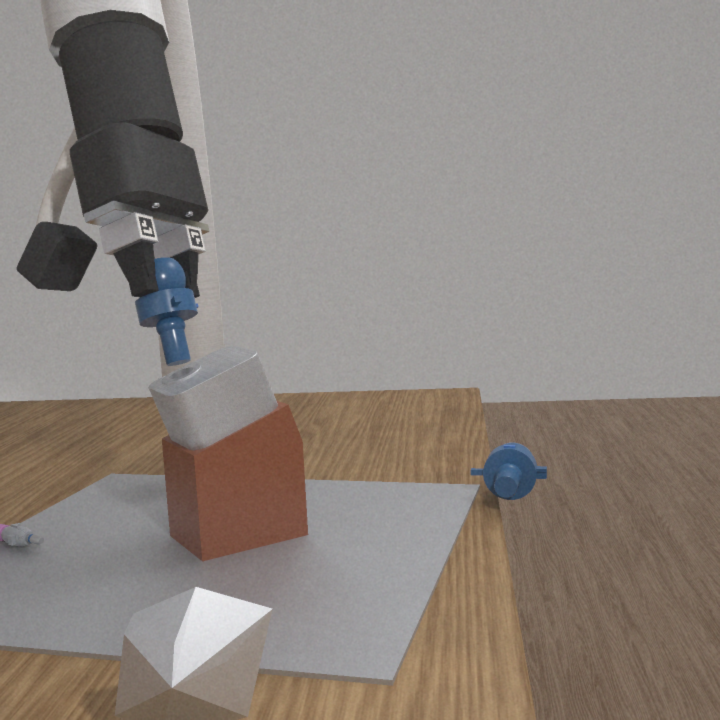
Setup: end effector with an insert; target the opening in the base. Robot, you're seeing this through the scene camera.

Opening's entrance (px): (181, 373)
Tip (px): (178, 362)
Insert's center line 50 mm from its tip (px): (161, 287)
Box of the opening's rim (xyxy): [169, 367, 193, 378]
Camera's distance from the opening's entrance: 57.8 cm
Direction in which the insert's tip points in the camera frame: [0.24, 0.96, -0.13]
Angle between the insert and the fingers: 0 degrees
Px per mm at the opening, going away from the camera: 0.4
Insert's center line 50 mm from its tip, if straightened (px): (148, 289)
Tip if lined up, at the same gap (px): (177, 365)
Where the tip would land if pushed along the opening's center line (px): (182, 370)
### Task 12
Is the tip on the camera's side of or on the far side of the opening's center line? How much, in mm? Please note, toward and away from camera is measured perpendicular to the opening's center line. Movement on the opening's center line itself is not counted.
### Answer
Hard to tell from this view: somewhere between 2 mm to the camera's side and 9 mm to the far side. A closer look or another angle would help.
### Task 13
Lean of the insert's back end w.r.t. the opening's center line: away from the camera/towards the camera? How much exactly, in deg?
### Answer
Away, 24 degrees
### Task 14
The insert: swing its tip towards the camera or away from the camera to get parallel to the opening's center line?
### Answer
Away
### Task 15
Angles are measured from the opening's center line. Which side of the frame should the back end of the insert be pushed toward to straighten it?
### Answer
Left
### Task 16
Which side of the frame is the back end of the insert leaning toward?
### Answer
Right
